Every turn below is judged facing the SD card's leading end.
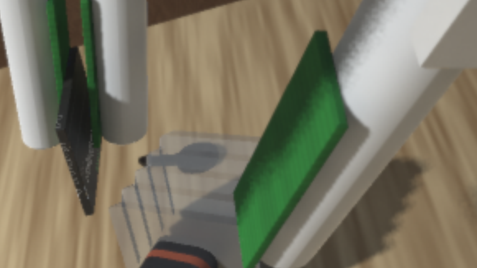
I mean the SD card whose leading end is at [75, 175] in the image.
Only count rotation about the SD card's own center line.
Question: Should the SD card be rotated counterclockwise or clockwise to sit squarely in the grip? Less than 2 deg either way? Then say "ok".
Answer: Clockwise
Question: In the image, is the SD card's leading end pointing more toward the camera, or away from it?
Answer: Toward
